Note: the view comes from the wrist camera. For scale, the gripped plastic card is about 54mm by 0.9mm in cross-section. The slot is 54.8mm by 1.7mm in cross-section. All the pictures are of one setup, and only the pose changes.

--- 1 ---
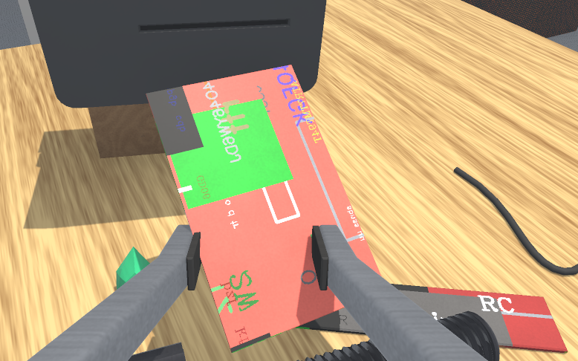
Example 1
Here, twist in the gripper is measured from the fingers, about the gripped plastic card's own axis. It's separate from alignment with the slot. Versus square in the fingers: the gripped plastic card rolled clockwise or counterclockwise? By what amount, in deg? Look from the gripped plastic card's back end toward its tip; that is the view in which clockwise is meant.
14° clockwise
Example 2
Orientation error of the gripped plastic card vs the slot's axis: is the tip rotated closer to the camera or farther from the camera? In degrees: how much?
34° closer
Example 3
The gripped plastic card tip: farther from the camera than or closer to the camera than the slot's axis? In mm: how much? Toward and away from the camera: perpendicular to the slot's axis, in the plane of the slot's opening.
10 mm farther
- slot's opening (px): [216, 25]
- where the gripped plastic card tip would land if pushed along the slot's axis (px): [215, 52]

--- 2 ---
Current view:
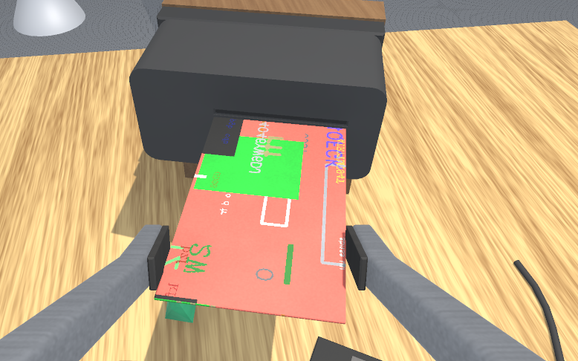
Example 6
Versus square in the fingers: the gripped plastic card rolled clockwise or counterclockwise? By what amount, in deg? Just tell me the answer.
1° clockwise
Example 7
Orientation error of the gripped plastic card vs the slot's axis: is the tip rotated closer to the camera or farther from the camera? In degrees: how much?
0°
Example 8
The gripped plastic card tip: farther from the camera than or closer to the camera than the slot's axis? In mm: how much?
0 mm
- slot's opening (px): [279, 117]
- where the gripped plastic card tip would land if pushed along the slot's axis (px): [280, 117]

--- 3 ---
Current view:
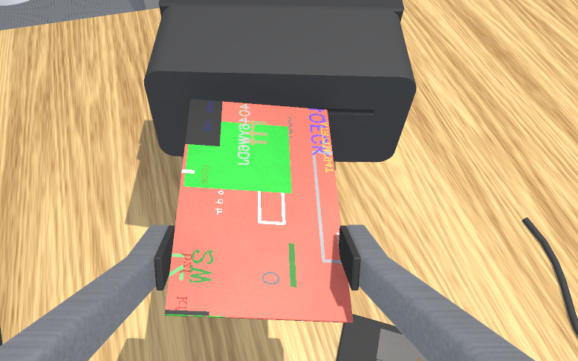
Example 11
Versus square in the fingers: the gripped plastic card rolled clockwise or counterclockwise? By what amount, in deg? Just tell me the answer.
6° clockwise
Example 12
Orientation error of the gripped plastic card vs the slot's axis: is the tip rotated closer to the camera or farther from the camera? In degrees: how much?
1° closer
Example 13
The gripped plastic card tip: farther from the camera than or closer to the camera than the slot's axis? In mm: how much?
4 mm closer
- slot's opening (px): [304, 110]
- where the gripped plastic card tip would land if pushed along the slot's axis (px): [259, 102]

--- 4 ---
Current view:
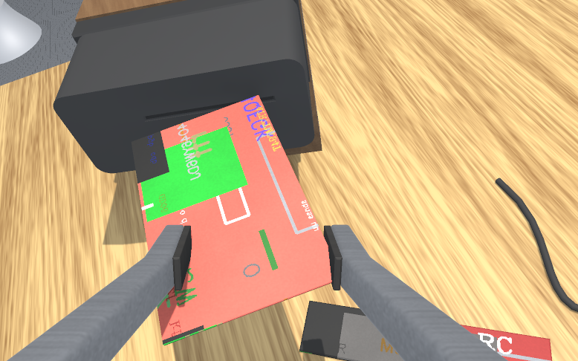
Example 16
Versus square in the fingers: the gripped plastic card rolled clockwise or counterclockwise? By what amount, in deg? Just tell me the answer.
13° counterclockwise
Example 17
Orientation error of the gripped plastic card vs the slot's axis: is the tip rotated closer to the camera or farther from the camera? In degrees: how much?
6° farther
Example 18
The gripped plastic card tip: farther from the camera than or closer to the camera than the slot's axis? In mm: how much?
1 mm closer
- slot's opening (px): [208, 108]
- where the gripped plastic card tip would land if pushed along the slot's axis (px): [196, 105]

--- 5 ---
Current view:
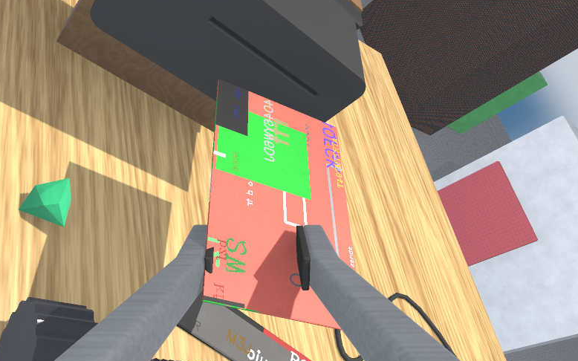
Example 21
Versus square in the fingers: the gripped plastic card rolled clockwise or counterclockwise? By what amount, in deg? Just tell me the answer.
29° clockwise
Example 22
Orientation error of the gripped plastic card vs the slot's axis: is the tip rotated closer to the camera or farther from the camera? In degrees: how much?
2° closer
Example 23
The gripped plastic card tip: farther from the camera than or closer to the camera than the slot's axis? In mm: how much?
12 mm farther
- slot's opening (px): [267, 60]
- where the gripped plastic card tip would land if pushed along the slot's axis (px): [280, 83]

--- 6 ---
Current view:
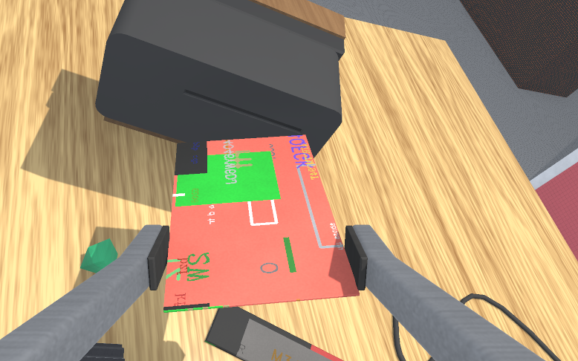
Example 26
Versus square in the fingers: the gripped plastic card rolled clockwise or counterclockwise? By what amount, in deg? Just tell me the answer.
1° counterclockwise
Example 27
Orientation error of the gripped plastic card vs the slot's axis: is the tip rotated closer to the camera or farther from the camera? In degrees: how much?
16° farther
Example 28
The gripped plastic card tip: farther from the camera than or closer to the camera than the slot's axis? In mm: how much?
0 mm
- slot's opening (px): [245, 112]
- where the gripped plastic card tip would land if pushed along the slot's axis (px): [245, 112]

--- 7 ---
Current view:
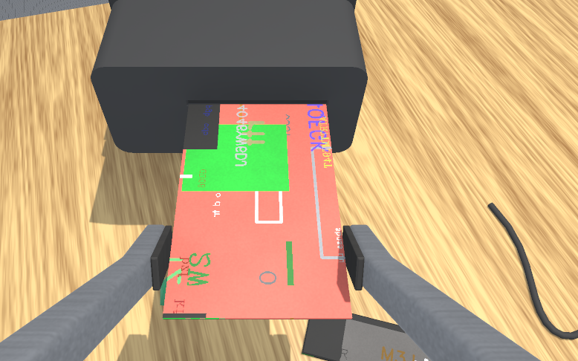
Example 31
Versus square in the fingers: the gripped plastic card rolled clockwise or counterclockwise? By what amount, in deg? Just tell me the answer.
0°
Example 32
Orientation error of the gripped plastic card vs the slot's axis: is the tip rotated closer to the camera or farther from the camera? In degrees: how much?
0°
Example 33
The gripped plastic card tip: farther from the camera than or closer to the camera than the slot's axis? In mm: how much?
0 mm
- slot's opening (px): [257, 103]
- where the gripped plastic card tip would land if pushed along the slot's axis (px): [257, 103]

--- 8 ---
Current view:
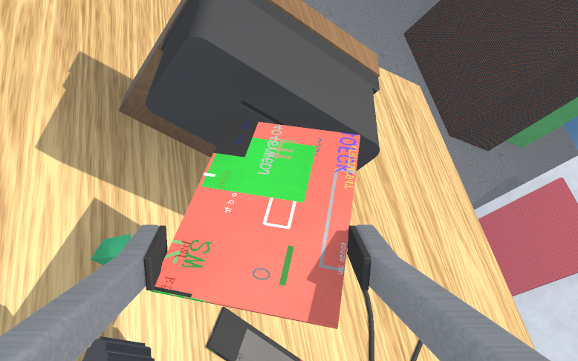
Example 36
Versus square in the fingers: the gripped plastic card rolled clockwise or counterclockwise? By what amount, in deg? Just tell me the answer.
1° counterclockwise
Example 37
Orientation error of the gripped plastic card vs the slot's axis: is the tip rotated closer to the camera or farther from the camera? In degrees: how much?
6° farther
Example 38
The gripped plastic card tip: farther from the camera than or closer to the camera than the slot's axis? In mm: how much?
18 mm closer
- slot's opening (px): [291, 131]
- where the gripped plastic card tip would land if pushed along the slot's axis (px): [294, 101]
